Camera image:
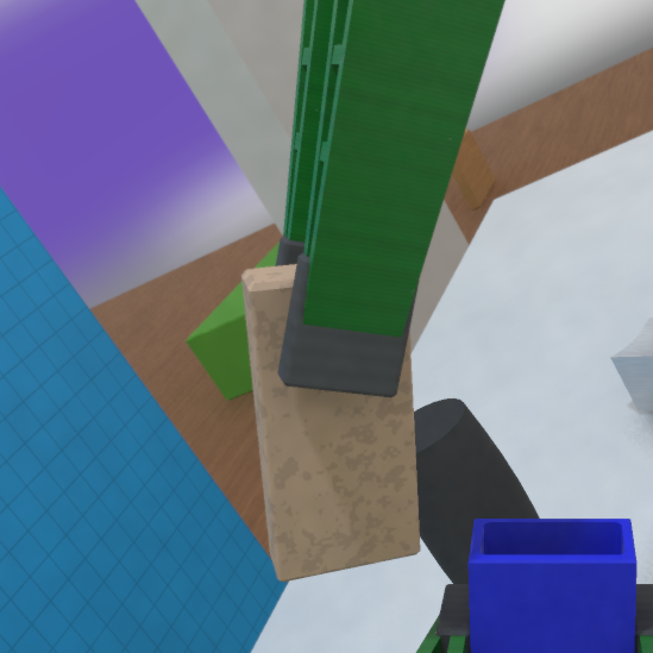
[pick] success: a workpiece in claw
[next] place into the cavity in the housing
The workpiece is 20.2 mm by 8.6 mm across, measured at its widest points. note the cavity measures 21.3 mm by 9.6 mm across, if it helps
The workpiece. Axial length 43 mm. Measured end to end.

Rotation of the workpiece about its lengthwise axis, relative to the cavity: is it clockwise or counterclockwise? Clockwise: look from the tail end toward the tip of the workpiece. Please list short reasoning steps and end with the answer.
Across its tip, its midline runs from (279, 569) to (409, 543)
Matched to the cavity, that would run from (280, 556) to (411, 556)
So it's rolled about 22° counterclockwise
Answer: Counterclockwise
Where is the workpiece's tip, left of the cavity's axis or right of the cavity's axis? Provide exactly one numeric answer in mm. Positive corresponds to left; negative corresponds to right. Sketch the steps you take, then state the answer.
Tip at (345, 556), cavity at (552, 538)
Gap along the axis ≈ 1.1 mm
Pushed straight in, it lands at (346, 562)
Its miss has a component of 207.2 px left
Scale that way ≈ 6.82 px/mm
Offset = 207.2 / 6.82 = 30.4 mm
Answer: 30.4
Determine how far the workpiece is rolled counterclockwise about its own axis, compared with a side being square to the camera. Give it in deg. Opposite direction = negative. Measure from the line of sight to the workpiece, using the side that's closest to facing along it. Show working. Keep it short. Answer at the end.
Across its tip, its midline runs from (279, 569) to (409, 543)
Square to the camera, that would run from (278, 563) to (411, 548)
So it's rolled about 10° counterclockwise
Answer: 10
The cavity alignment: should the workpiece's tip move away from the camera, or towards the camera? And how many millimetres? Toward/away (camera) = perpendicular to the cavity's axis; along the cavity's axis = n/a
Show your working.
Tip at (345, 556), cavity at (552, 538)
Gap along the axis ≈ 1.1 mm
Pushed straight in, it lands at (346, 562)
Its miss has a component of 12.7 px towards the camera
Scale that way ≈ 3.54 px/mm
Offset = 12.7 / 3.54 = 3.6 mm
Answer: 3.6 mm away
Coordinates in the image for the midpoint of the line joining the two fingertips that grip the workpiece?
(326, 371)
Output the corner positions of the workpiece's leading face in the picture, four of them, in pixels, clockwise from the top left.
(275, 557), (403, 531), (415, 555), (283, 582)
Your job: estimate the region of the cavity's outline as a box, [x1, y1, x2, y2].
[479, 522, 625, 555]
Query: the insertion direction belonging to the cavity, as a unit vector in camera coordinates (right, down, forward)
[0.00, 0.94, 0.34]
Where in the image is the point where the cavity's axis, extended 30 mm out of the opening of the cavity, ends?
(552, 351)
